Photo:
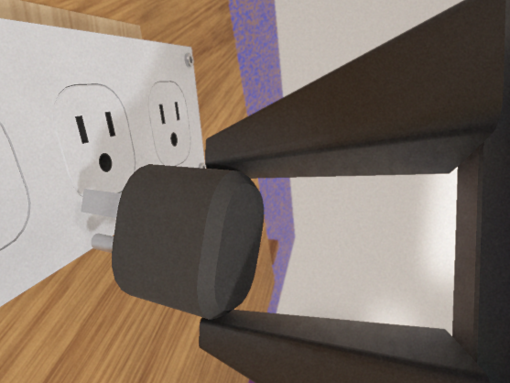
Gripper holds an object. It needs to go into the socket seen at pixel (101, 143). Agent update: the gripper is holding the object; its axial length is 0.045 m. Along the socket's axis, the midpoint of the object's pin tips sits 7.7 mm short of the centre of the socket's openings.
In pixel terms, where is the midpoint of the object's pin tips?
(99, 221)
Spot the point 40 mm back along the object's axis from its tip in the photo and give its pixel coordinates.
(221, 244)
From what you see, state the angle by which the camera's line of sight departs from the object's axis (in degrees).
44 deg
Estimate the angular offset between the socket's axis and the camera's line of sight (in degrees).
48 deg
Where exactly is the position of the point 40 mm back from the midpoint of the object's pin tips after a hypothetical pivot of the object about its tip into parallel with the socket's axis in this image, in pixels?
(227, 229)
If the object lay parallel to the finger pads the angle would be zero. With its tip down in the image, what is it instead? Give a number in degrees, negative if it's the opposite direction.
-8
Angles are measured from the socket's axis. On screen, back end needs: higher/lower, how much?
Higher, 4°
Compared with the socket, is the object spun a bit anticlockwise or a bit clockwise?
clockwise
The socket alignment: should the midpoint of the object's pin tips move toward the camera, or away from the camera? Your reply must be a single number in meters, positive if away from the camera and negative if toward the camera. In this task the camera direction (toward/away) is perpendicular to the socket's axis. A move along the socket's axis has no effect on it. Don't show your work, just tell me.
0.011
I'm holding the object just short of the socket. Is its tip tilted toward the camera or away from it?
Away from the camera.
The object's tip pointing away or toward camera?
away
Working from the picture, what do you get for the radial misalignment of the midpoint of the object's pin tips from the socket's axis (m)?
0.025 m
